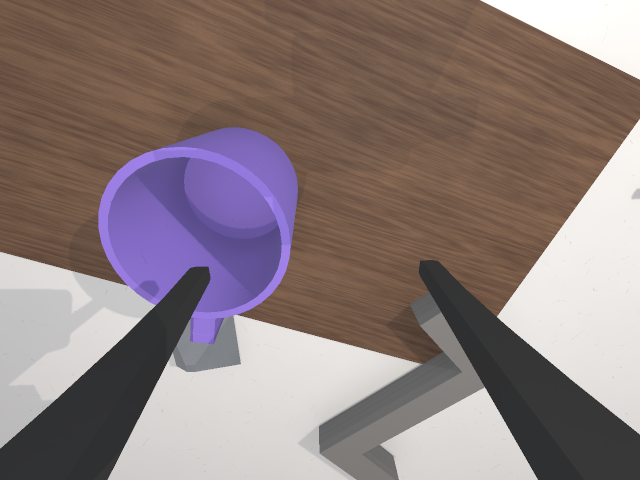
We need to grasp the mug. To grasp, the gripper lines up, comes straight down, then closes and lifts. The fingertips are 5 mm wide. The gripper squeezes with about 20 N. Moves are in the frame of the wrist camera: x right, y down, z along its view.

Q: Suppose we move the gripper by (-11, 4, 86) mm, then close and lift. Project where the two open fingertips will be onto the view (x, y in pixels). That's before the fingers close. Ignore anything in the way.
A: (242, 263) and (353, 260)

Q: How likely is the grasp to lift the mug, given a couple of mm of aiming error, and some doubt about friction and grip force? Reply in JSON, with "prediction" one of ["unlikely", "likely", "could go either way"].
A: {"prediction": "unlikely"}

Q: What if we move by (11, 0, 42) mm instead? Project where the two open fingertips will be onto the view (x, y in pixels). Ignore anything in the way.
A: (268, 262) and (414, 258)

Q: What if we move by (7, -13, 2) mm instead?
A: (234, 228) and (438, 223)

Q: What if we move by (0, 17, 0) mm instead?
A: (211, 328) and (420, 321)
